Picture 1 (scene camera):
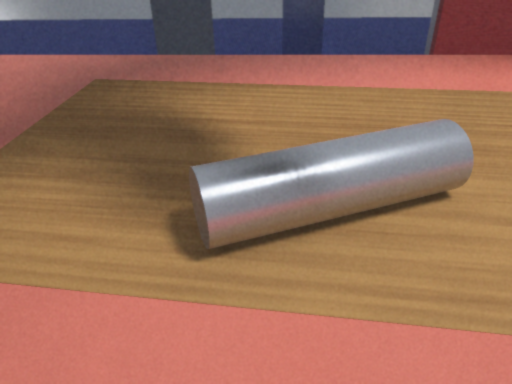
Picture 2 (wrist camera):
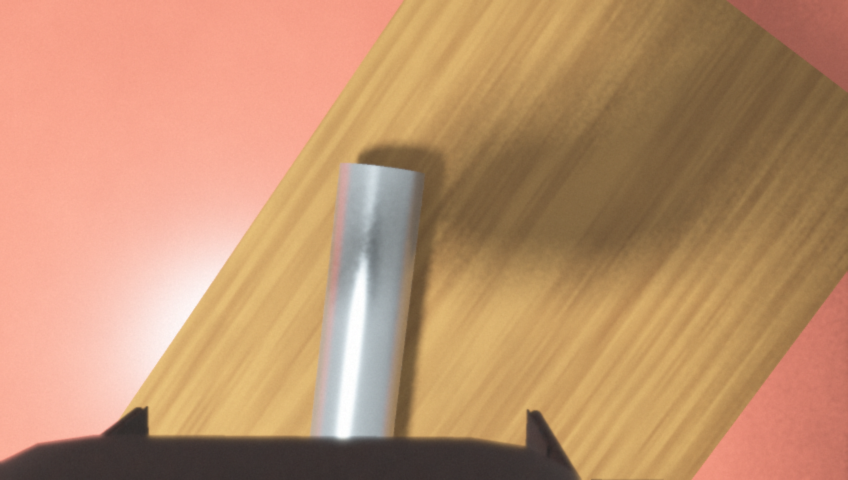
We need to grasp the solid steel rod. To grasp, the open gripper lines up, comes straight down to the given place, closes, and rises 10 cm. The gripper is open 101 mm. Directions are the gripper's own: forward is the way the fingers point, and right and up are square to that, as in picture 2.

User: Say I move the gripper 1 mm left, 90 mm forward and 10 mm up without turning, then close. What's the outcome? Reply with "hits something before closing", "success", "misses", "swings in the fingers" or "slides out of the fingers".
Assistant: slides out of the fingers
